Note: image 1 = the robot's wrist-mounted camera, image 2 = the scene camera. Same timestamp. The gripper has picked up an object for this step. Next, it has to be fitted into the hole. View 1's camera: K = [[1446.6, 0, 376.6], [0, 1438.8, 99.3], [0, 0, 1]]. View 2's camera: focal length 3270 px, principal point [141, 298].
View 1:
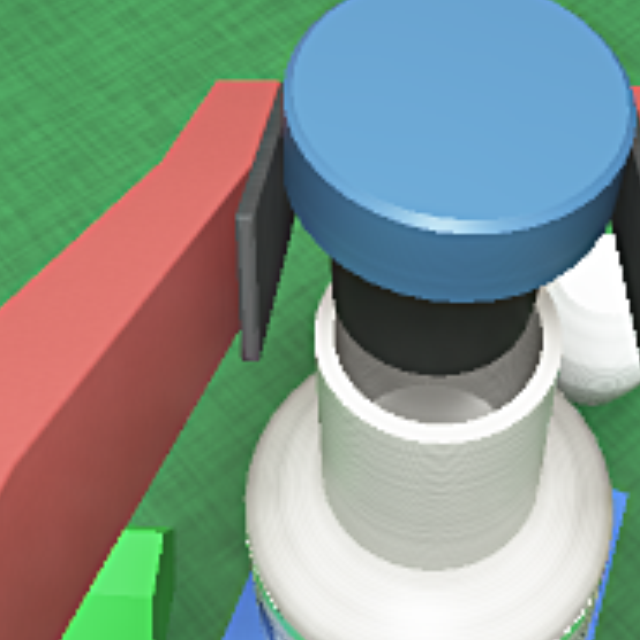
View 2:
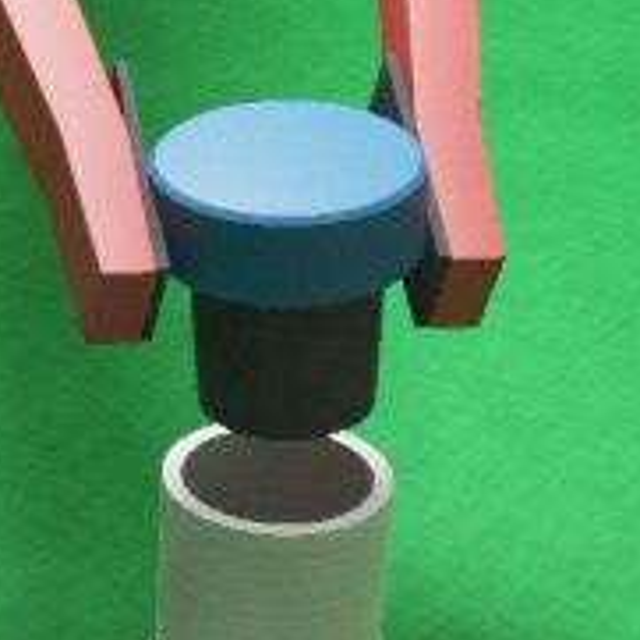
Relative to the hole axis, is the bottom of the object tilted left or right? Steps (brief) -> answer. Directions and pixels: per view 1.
Bottom at [432, 289]
30 mm back along its center line: [454, 136]
If it were straight, that would be at [440, 138]
The difference has a component of 13.9 px right
At about 8.83 px/mm, that's 13.9 / 8.83 = 1.6 mm
Its rear end leans asin(1.6 / 30) = 3° that way, so its bottom points left
Answer: Left

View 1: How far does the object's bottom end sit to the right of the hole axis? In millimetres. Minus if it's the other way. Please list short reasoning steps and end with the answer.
Bottom at [432, 289], hole at [438, 332]
Gap along the axis ≈ 12.1 mm
Pushed straight in, it lands at [429, 341]
Its miss has a component of 7.9 px left
Scale that way ≈ 7.4 px/mm
Offset = 7.9 / 7.4 = 1.1 mm
Answer: -1.1

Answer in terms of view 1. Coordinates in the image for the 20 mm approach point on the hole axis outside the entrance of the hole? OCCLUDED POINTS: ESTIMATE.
[443, 244]

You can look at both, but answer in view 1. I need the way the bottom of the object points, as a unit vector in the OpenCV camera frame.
[-0.05, 0.68, 0.73]

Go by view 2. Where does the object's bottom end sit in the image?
[286, 395]

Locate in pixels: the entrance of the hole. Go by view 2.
[277, 474]

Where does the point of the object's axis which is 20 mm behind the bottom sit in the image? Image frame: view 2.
[287, 272]

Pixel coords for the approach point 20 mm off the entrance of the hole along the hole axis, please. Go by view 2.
[284, 352]

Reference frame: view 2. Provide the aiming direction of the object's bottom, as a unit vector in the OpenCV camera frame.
[0.02, 0.88, 0.47]

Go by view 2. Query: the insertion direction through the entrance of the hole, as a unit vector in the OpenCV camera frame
[-0.03, 0.89, 0.45]

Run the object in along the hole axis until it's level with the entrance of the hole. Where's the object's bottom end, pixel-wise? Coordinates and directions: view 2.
[282, 468]
